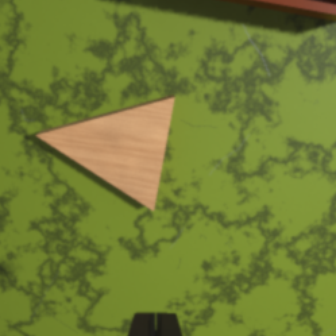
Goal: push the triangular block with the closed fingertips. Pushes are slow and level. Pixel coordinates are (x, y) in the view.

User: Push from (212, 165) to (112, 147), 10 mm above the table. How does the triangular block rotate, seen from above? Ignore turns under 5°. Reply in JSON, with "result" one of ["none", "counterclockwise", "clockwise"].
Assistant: {"result": "none"}
